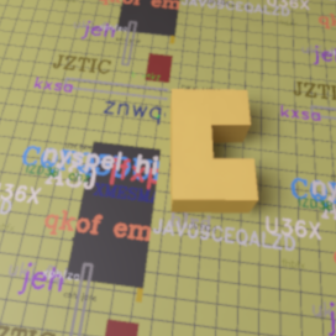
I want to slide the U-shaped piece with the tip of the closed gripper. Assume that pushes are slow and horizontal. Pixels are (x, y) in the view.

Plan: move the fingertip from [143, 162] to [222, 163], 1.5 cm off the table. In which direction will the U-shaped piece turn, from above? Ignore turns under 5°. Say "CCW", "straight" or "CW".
CCW
